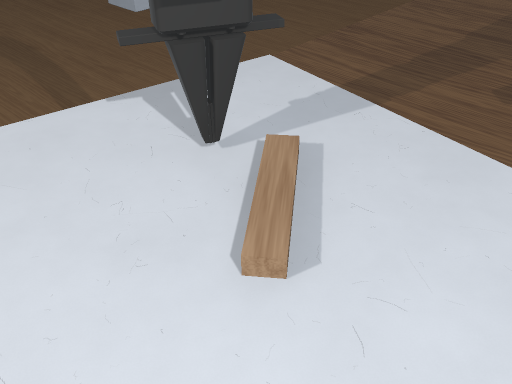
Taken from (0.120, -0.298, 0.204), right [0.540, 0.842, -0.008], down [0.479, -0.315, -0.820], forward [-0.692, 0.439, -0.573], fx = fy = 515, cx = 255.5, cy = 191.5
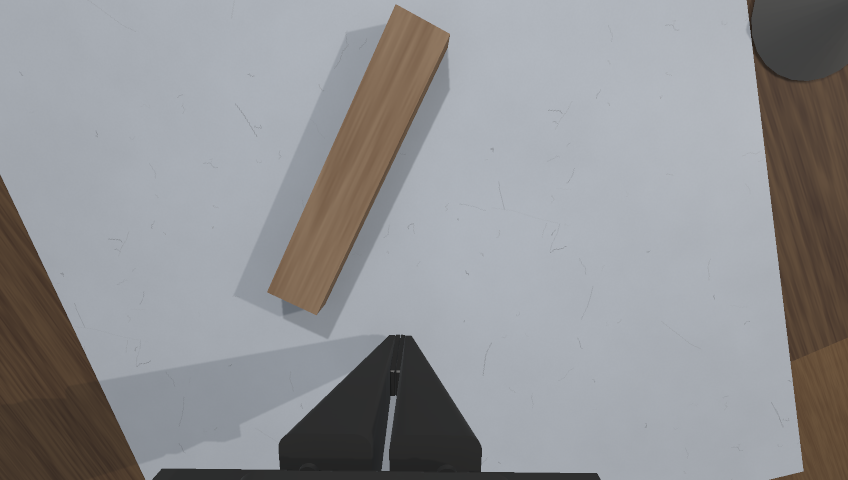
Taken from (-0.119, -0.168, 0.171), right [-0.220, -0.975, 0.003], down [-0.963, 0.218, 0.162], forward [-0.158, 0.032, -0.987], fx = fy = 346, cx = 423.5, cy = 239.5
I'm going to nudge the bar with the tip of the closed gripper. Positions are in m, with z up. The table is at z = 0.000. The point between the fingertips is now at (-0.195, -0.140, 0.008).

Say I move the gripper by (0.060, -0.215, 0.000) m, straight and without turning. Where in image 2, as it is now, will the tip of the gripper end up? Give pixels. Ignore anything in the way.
(830, 126)

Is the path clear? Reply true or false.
true

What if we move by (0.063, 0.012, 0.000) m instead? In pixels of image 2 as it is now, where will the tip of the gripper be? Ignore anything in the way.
(344, 229)

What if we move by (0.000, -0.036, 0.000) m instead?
(470, 330)
